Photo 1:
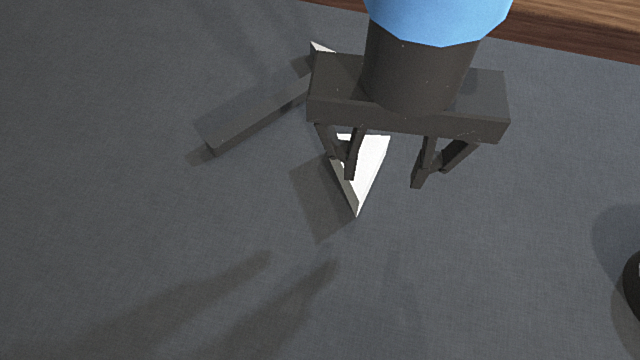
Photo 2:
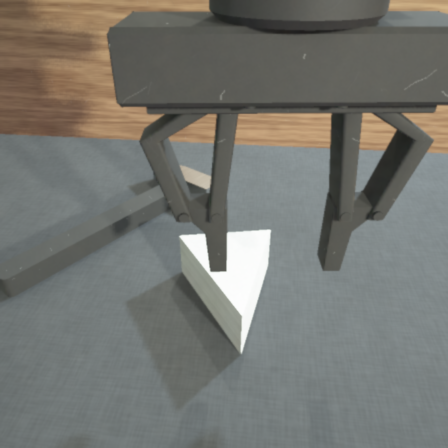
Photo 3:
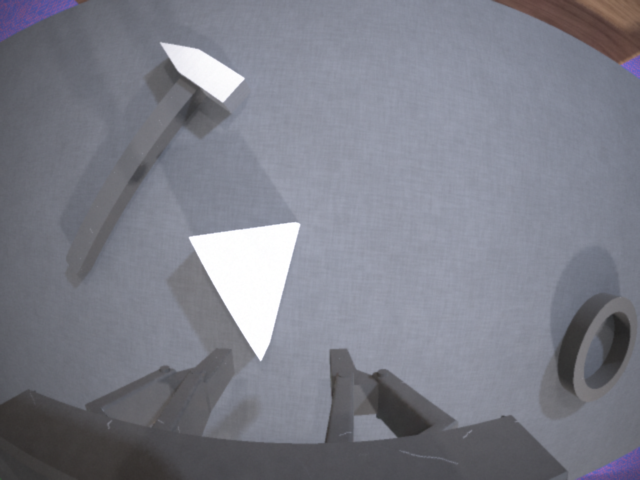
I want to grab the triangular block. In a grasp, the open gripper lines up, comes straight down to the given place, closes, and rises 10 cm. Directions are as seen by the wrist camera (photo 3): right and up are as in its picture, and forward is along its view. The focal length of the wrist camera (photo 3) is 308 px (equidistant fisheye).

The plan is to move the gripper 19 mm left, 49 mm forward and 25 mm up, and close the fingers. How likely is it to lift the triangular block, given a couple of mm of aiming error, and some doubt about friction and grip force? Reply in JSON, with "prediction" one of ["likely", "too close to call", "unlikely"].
{"prediction": "likely"}
